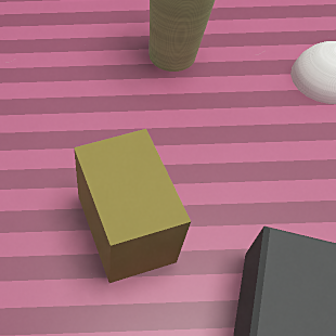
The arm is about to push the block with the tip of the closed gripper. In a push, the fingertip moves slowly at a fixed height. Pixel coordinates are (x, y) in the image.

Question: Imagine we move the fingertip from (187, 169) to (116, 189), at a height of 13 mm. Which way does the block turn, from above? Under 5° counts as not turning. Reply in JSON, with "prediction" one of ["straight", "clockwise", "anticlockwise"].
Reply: {"prediction": "anticlockwise"}
